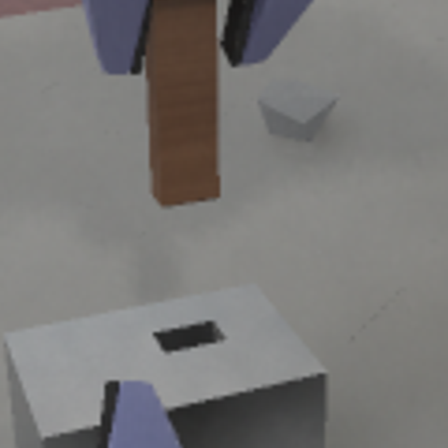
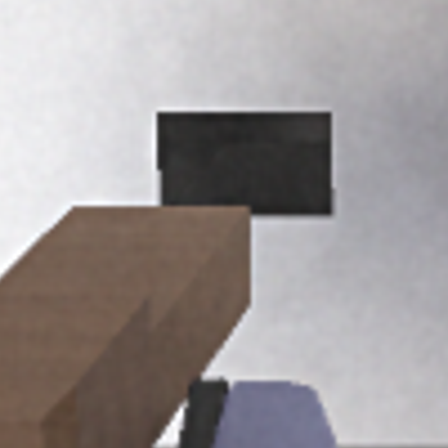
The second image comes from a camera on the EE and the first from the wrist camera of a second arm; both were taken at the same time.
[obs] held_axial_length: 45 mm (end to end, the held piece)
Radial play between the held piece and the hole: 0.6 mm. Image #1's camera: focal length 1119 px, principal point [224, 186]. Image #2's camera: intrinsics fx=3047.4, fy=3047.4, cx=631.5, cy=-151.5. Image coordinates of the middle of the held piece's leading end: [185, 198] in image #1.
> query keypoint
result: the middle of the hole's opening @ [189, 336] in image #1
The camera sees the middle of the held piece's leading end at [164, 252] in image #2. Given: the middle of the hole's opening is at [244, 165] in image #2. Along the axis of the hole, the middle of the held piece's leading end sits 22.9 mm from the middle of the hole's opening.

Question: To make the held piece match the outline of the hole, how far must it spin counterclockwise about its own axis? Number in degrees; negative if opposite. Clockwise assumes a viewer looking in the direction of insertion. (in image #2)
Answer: 0
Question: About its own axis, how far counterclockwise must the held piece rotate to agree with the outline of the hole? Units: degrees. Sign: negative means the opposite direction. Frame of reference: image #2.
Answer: 0
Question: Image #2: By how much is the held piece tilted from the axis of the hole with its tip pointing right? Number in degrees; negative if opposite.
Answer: 0
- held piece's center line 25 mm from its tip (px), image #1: [180, 28]
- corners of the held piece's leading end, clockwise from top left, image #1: [155, 197], [206, 188], [215, 199], [163, 208]
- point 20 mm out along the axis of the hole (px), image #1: [185, 217]
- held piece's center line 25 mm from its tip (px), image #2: [39, 399]
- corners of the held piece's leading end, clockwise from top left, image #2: [84, 213], [242, 213], [244, 292], [86, 291]
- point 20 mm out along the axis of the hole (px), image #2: [172, 249]
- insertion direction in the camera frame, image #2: [0.05, -0.11, 0.99]
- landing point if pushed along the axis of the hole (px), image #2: [247, 156]
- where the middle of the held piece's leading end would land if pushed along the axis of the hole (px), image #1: [189, 334]
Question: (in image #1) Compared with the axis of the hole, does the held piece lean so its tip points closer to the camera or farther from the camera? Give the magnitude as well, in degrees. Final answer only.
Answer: 0 degrees
